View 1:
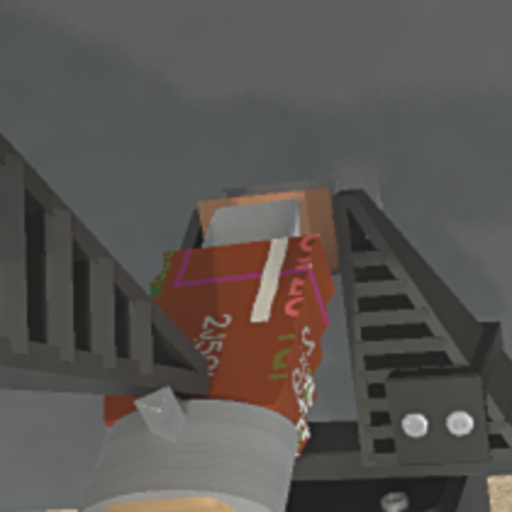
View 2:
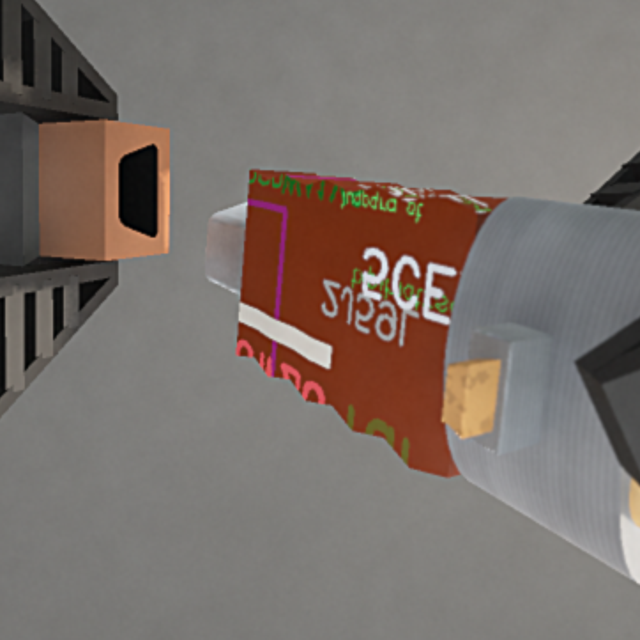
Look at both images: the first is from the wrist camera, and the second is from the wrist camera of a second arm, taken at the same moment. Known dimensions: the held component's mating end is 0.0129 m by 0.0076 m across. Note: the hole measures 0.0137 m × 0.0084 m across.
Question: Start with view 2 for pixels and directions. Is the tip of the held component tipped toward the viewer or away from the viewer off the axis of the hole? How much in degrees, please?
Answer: Away, 28 deg
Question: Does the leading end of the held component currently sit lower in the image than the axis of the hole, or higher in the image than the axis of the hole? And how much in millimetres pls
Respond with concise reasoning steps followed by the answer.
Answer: Tip at x=230, y=246, hole at x=139, y=190
Gap along the axis ≈ 13.8 mm
Pushed straight in, it lands at x=151, y=241
Its miss has a component of 50.5 px toward the bottom of the picture
Scale that way ≈ 6.98 px/mm
Offset = 50.5 / 6.98 = 7.2 mm
Final answer: Lower, 7.2 mm
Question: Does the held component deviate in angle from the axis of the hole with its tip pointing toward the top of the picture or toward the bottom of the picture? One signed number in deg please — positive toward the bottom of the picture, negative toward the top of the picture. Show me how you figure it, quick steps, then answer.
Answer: Tip at x=230, y=246
30 mm back along its center line: x=378, y=299
If it were straight, that would be at x=453, y=259
The difference has a component of 33.9 px toward the bottom of the picture
At about 9.6 px/mm, that's 33.9 / 9.6 = 3.5 mm
Its rear end leans asin(3.5 / 30) = 7° that way, so its tip points toward the top of the picture
Final answer: -7
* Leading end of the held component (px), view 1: x=264, y=225
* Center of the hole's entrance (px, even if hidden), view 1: x=257, y=238
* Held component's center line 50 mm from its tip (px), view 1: x=191, y=476
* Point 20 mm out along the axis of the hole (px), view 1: x=203, y=251
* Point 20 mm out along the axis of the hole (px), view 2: x=261, y=191
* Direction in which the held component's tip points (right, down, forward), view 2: [-0.54, -0.13, 0.83]
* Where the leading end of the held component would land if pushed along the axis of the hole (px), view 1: x=296, y=218
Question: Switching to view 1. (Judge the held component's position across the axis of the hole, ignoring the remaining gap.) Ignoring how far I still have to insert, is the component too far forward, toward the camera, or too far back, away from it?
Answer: It's too far forward.
